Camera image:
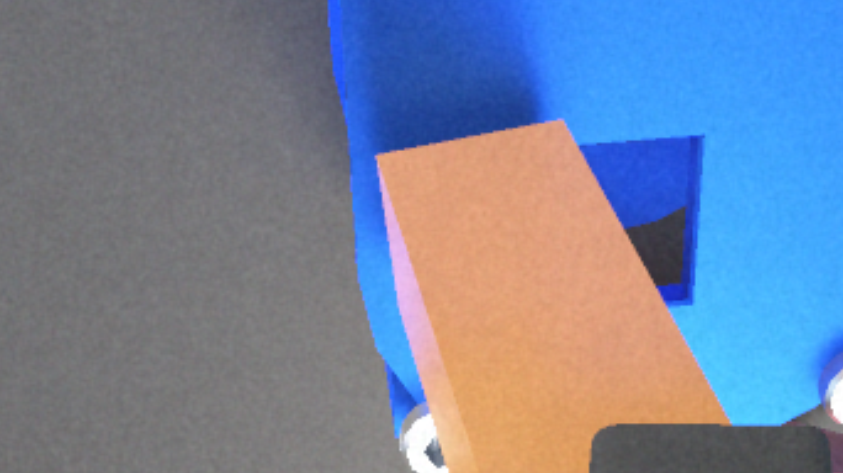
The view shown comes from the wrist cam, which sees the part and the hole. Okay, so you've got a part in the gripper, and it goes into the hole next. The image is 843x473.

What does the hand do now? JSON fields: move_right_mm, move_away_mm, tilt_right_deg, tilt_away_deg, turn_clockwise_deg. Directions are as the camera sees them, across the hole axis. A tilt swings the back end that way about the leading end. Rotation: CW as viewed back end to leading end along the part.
{"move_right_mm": 7.4, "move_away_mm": 6.1, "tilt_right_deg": -4, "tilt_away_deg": -3, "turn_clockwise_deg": 5}
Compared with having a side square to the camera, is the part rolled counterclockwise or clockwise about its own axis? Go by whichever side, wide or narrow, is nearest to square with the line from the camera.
Clockwise
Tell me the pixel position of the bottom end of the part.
x=479, y=214
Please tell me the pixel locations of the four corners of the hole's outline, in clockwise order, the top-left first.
x=503, y=155, x=700, y=138, x=689, y=301, x=504, y=321
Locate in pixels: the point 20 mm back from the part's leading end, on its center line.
x=560, y=411
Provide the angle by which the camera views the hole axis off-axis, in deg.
34.6°
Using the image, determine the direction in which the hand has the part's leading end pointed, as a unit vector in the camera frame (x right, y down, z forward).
[-0.32, -0.49, 0.81]
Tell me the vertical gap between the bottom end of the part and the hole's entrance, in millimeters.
2.6 mm
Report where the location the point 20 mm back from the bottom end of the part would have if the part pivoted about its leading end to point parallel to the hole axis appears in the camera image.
x=530, y=407
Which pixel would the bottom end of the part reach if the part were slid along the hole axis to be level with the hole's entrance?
x=474, y=194
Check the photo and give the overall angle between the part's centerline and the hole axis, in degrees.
5.1°
